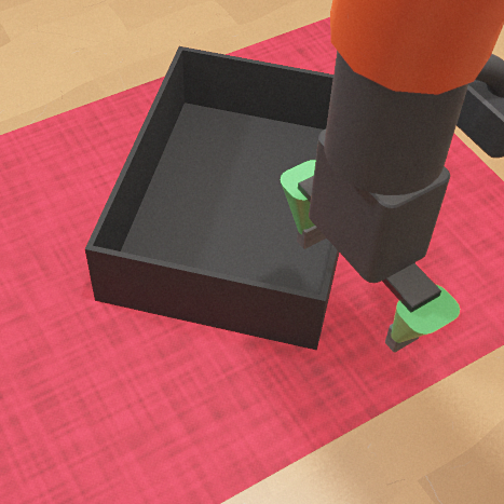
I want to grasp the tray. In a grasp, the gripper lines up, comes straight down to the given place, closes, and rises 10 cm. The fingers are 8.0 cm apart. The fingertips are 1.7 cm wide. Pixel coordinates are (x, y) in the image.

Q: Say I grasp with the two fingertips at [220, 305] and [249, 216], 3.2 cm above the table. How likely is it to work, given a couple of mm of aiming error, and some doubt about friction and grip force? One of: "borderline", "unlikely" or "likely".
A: likely
